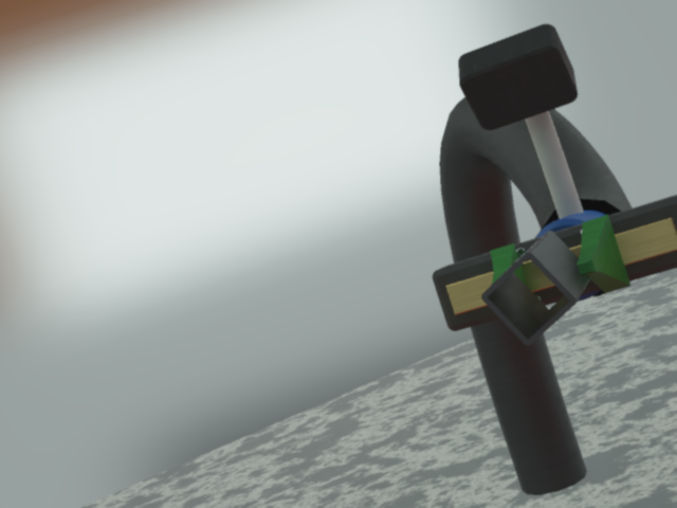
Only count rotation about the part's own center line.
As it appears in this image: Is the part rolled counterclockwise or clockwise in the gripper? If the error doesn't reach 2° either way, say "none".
Counterclockwise
